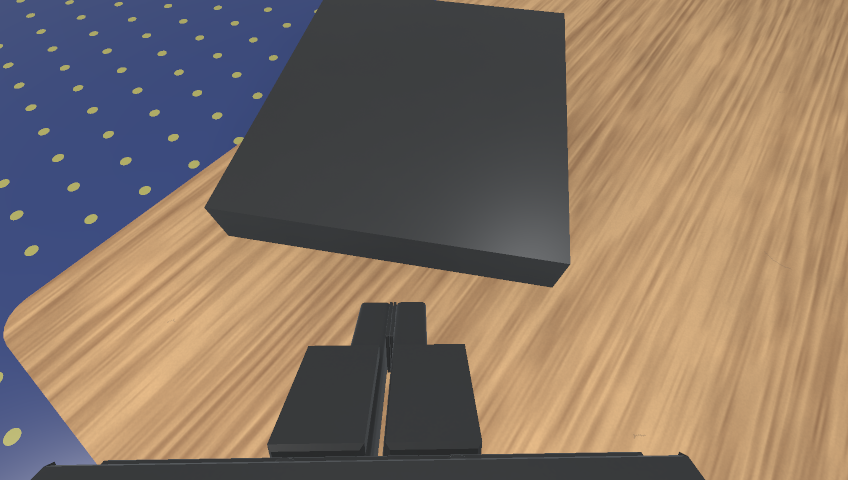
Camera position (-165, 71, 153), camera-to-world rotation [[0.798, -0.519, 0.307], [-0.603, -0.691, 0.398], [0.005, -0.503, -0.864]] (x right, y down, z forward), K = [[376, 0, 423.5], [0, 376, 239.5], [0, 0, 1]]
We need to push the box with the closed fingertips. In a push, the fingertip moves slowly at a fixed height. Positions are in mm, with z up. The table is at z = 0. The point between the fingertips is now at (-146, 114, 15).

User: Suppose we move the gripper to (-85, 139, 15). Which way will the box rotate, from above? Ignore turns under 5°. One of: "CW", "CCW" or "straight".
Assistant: CCW
